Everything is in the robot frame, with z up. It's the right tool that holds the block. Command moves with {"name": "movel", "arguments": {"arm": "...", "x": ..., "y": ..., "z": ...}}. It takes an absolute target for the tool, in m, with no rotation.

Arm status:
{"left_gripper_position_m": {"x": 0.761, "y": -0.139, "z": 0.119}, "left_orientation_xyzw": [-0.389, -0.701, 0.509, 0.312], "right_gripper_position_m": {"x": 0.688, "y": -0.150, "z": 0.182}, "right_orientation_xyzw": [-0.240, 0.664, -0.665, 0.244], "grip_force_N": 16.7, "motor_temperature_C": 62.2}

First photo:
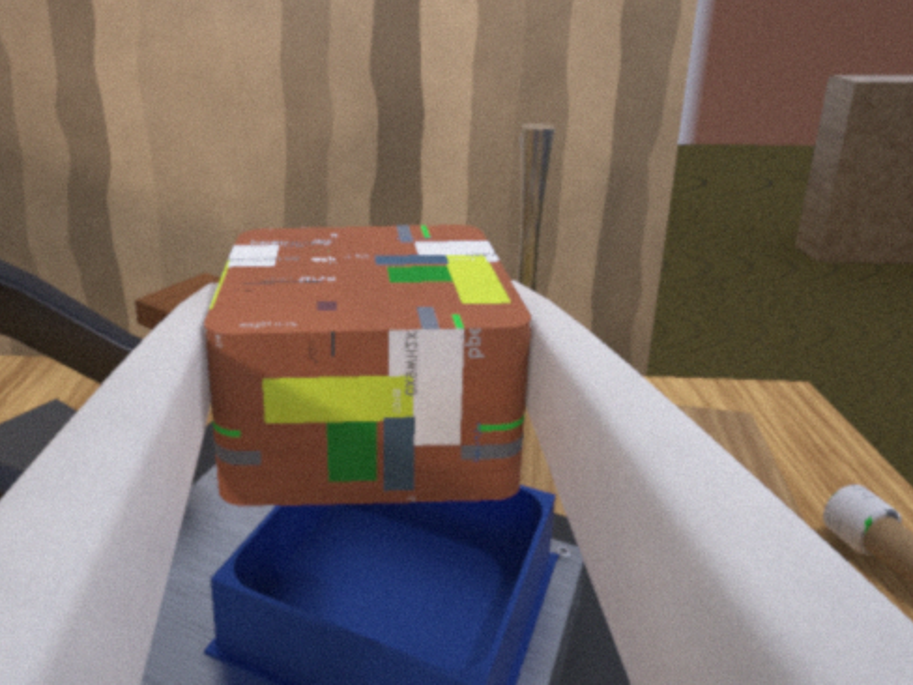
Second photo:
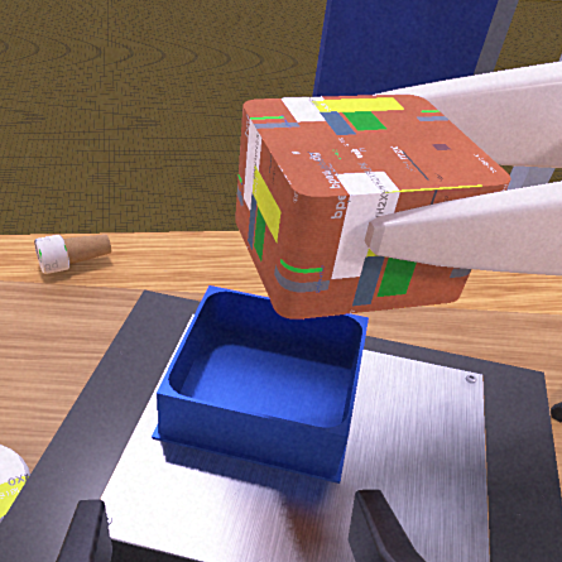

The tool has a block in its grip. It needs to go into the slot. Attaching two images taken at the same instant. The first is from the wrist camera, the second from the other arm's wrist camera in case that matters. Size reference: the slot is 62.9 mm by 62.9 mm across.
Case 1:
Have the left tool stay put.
{"name": "movel", "arguments": {"arm": "left", "x": 0.761, "y": -0.139, "z": 0.119}}

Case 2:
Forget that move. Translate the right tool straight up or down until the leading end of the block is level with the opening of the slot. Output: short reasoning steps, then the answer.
Now at {"x": 0.688, "y": -0.150, "z": 0.182}
Move by {"x": 0.000, "y": 0.000, "z": -0.043}
x: 0.688 + 0.000 = 0.688
y: -0.150 + 0.000 = -0.150
z: 0.182 - 0.043 = 0.139
So: {"name": "movel", "arguments": {"arm": "right", "x": 0.688, "y": -0.150, "z": 0.139}}

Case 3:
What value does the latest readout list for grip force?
16.7 N
